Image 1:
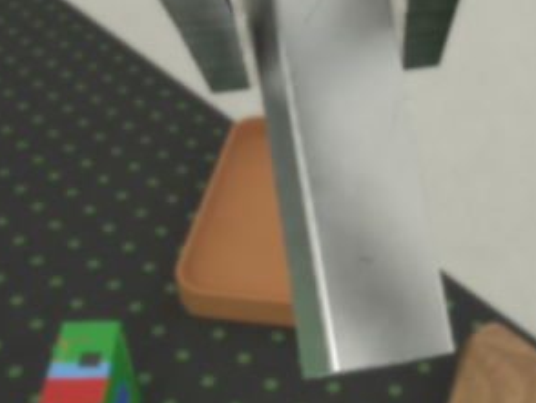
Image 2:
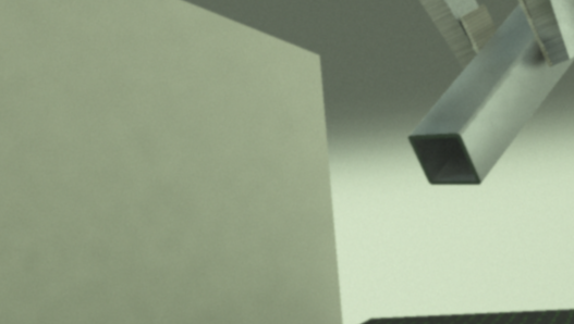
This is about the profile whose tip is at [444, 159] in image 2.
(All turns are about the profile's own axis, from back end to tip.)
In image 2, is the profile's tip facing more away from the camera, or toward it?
Toward
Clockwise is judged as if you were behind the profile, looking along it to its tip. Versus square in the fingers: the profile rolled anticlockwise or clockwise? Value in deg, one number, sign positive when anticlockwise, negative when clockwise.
15.1
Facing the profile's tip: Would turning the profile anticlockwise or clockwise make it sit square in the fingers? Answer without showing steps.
Anticlockwise
